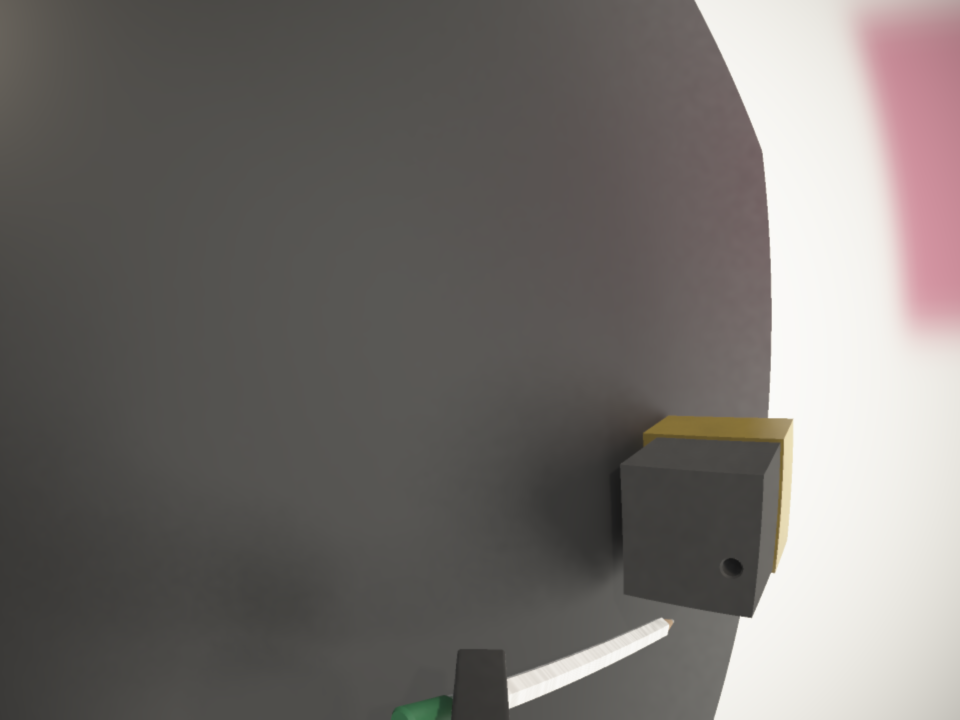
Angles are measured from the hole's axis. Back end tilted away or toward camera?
toward
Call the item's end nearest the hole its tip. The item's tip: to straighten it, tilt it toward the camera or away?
Toward, by 19°.
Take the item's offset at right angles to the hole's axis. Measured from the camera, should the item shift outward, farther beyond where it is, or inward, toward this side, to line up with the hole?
Inward
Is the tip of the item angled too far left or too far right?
Too far right
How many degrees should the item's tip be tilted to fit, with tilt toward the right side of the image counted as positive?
-11°
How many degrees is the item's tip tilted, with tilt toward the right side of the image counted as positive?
11°
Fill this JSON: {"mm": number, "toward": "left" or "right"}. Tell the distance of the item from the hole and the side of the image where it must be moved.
{"mm": 10.2, "toward": "right"}
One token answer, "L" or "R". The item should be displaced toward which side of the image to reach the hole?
R
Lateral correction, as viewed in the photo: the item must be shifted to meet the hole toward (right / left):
Right
